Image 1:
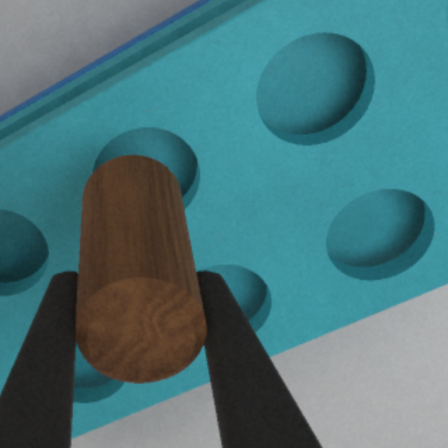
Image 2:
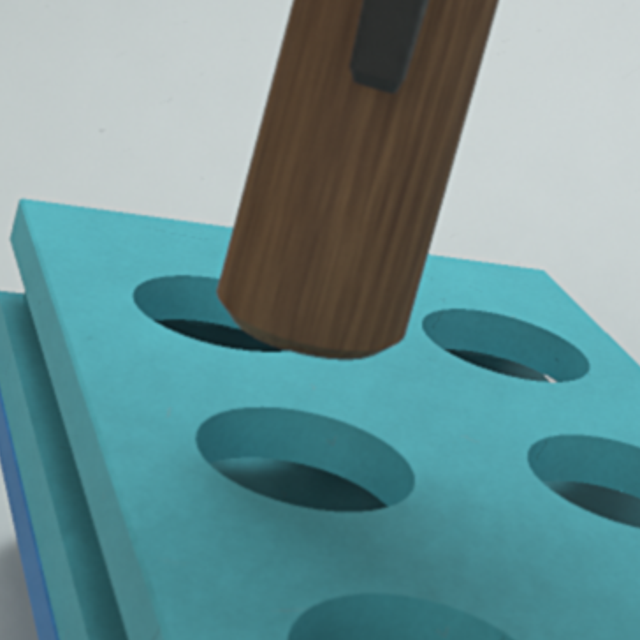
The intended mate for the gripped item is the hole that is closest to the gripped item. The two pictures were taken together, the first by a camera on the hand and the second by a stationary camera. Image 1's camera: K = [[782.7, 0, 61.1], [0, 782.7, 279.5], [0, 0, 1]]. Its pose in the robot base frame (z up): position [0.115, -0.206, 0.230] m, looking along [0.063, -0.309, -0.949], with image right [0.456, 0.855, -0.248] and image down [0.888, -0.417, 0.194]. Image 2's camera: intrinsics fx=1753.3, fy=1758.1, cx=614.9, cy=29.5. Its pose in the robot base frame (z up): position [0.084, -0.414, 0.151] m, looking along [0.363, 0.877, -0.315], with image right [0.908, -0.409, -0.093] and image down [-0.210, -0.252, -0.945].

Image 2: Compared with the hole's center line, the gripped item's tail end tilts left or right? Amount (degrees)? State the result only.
0 degrees

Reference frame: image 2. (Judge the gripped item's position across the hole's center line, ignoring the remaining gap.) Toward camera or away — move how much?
3 mm away from the camera.

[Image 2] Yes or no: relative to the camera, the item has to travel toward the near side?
No

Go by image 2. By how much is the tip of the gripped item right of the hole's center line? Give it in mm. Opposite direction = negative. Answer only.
-4

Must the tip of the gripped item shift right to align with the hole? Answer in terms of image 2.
yes
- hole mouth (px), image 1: [145, 178]
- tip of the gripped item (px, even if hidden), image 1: [131, 196]
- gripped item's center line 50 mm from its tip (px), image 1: [140, 332]
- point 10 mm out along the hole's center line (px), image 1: [147, 197]
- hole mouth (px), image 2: [306, 456]
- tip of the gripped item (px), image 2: [307, 326]
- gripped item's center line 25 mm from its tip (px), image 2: [365, 112]
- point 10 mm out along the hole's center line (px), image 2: [329, 375]
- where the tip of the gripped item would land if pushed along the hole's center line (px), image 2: [271, 461]
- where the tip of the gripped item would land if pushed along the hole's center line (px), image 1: [129, 166]

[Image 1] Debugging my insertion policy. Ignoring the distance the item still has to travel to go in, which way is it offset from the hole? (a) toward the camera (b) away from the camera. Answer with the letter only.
a

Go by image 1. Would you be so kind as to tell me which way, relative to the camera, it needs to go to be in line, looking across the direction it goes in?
Away from the camera
